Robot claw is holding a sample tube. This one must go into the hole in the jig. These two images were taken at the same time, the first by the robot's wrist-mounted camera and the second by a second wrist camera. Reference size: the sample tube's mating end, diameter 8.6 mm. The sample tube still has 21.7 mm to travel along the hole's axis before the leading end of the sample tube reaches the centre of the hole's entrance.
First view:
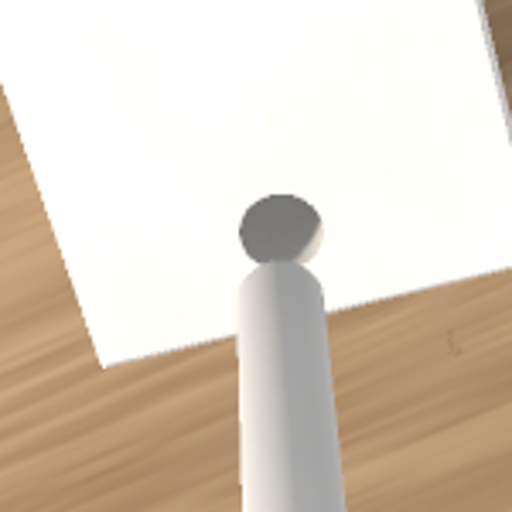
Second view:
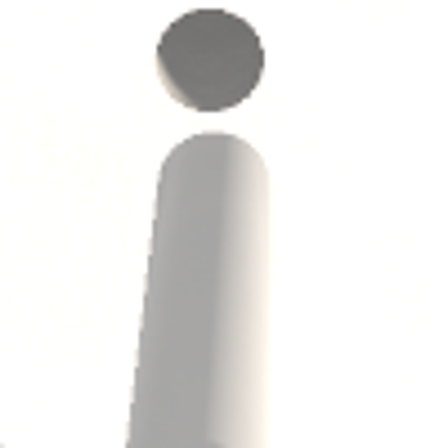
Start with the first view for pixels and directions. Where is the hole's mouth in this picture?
[281, 232]
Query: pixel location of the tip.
[279, 295]
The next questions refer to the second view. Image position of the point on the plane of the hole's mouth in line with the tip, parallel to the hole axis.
[210, 94]
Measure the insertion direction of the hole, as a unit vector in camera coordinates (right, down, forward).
[-0.08, -0.29, 0.95]
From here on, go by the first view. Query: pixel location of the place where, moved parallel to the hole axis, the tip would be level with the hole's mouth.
[281, 207]
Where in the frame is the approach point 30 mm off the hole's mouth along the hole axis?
[280, 360]
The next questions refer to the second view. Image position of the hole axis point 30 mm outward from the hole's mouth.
[215, 181]
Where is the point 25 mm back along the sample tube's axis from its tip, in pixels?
[207, 296]
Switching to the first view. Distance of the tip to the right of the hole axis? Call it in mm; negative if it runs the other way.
-0.1
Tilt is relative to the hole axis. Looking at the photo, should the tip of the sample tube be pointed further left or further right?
It should be pointed further right.
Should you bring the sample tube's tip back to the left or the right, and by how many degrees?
The right, 2°
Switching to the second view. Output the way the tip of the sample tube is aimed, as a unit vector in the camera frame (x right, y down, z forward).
[-0.04, -0.27, 0.96]
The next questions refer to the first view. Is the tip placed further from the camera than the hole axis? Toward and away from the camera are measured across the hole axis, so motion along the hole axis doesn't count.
no
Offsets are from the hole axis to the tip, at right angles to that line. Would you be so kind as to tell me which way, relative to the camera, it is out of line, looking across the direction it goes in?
Toward the camera
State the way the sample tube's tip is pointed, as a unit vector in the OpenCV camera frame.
[-0.11, -0.45, 0.89]
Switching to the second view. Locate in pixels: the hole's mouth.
[209, 60]
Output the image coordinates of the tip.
[214, 181]
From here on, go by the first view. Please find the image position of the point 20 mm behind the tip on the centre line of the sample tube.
[286, 396]
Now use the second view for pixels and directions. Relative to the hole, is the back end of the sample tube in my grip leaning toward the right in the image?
No
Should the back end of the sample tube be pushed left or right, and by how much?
Right, 2°
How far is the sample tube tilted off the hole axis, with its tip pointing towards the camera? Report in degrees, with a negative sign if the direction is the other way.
-2
